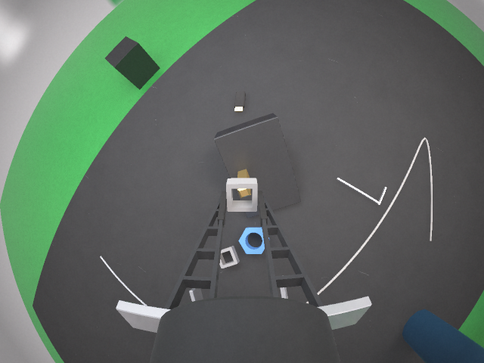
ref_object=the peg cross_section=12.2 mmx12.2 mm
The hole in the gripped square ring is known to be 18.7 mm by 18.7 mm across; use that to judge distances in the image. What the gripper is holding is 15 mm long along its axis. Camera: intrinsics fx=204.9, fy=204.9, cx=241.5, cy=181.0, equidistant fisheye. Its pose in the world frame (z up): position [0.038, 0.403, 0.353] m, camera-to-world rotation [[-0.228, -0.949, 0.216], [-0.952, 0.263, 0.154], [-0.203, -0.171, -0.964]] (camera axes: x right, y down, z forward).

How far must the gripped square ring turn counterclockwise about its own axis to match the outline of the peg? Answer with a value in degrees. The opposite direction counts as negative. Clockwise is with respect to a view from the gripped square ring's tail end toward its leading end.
+19

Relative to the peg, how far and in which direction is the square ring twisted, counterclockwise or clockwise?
It's twisted 19° clockwise.

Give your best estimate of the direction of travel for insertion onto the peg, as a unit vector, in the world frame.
[0.61, 0.03, -0.79]

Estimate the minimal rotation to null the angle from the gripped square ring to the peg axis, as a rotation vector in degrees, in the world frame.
[0, -5, 0]

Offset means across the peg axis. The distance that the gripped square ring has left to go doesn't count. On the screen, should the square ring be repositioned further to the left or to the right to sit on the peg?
It should be repositioned further to the right.

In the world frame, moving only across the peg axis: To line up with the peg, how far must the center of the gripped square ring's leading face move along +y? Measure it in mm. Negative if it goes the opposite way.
+2.7

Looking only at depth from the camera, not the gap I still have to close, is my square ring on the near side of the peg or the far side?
It's on the near side.

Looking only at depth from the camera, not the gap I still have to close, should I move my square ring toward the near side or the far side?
Toward the far side.

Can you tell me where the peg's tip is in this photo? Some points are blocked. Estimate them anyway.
(244, 193)

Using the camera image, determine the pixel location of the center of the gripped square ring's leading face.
(242, 191)

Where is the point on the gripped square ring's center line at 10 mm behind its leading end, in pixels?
(242, 195)

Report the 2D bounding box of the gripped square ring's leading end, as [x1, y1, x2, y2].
[227, 177, 256, 204]

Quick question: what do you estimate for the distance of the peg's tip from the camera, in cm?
22.7 cm

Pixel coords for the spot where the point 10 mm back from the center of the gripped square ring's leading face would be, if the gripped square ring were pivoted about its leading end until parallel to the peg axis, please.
(242, 196)

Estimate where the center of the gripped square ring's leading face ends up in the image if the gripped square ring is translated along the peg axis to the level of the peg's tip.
(242, 180)

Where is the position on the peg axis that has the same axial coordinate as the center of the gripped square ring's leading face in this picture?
(244, 205)
